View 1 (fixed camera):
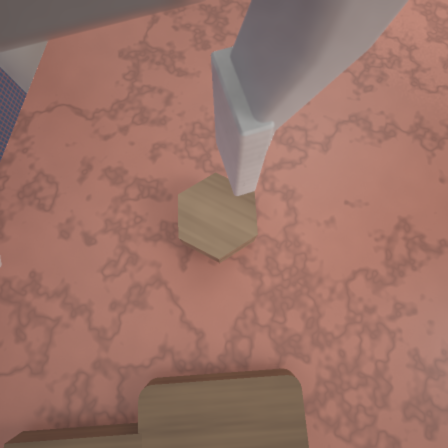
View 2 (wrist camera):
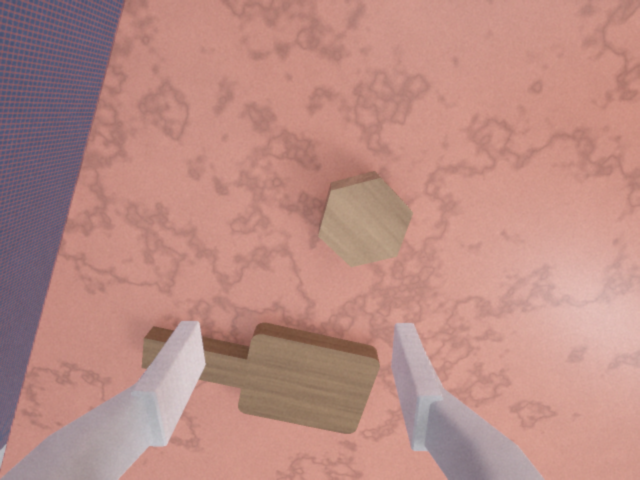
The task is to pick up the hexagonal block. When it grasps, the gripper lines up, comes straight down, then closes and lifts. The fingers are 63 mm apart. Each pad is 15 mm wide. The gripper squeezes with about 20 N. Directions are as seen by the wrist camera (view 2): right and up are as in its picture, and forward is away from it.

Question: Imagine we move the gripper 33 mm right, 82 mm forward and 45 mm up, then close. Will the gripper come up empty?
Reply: No.

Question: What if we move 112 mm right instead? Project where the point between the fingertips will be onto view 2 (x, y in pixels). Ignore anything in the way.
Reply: [635, 344]

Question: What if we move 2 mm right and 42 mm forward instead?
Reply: [307, 316]

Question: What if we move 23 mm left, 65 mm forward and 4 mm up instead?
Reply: [260, 298]

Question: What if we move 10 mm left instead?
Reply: [267, 344]

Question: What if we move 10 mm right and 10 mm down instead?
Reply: [326, 373]

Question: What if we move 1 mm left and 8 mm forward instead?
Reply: [296, 337]
